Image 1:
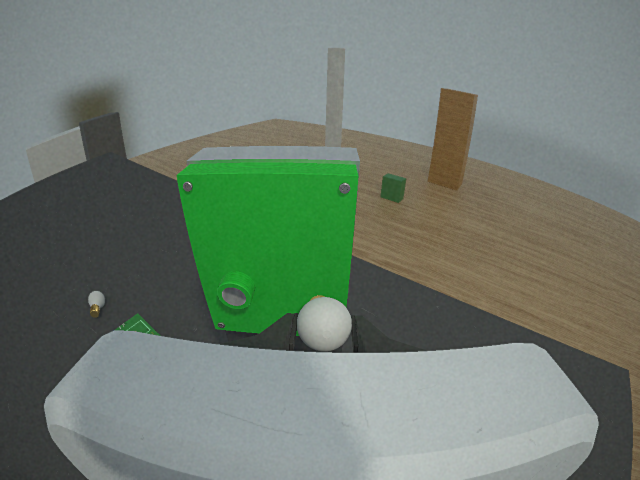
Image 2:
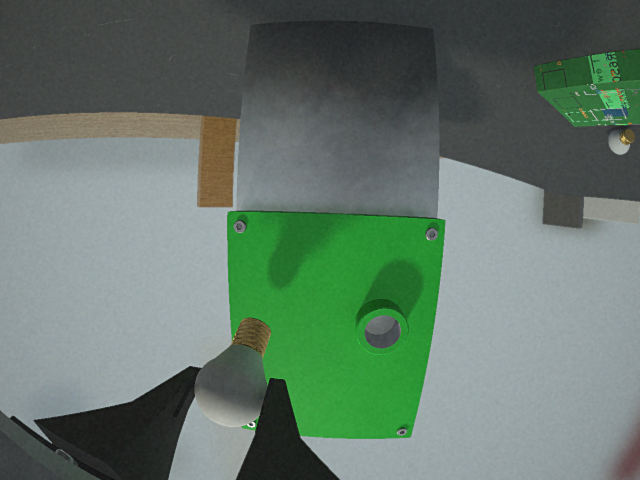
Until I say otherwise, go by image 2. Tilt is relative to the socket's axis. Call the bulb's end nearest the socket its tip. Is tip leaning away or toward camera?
toward

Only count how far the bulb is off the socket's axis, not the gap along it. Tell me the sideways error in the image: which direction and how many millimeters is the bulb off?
Left, 44.6 mm

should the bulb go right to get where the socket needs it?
yes

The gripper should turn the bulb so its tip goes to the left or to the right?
So the tip goes to the left.
